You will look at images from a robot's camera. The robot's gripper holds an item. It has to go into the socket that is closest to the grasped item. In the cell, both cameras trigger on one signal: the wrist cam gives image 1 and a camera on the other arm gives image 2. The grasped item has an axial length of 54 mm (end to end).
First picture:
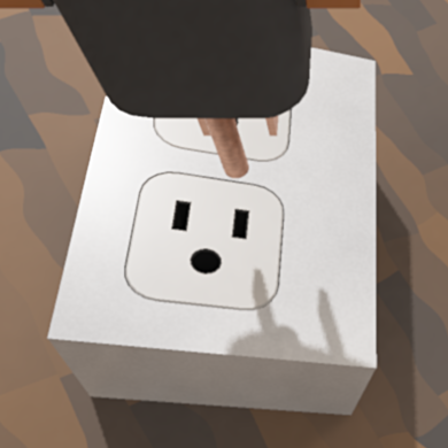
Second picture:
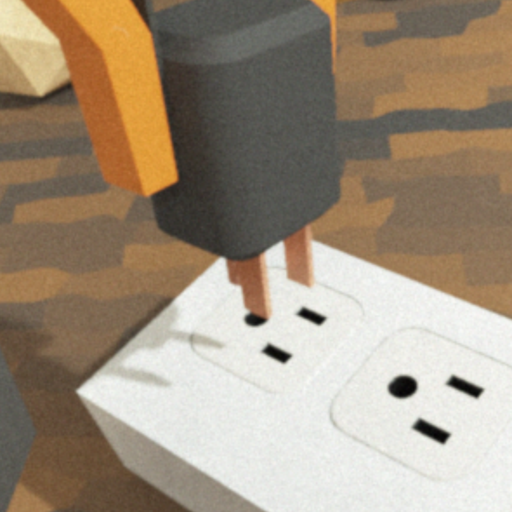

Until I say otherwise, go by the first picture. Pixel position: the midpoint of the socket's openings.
(208, 238)
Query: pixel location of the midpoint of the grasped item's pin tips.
(239, 145)
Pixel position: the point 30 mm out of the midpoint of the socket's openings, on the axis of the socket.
(197, 127)
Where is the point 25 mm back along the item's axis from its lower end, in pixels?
(198, 15)
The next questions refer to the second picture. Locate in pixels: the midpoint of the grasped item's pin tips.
(261, 290)
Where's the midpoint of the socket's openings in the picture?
(276, 325)
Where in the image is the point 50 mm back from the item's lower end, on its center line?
(228, 35)
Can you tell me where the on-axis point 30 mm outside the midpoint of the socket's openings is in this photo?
(244, 225)
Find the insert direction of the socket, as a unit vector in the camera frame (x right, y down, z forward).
[0.14, 0.66, 0.74]
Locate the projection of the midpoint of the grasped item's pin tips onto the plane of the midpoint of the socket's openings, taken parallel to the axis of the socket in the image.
(282, 356)
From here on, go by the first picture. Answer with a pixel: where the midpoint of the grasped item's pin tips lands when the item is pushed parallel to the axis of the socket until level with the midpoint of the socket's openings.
(241, 216)
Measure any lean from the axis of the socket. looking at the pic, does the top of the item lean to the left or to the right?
left
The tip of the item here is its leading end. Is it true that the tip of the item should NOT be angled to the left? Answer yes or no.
no
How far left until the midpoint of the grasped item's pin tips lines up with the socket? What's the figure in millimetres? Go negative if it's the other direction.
+7.2
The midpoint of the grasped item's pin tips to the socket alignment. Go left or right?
left
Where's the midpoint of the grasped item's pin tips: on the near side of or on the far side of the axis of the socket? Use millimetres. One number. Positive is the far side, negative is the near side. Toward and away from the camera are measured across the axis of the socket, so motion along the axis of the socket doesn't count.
+6.1
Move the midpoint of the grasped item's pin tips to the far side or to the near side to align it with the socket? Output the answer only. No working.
near side
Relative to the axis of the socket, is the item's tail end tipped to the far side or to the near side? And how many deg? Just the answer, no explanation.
0°
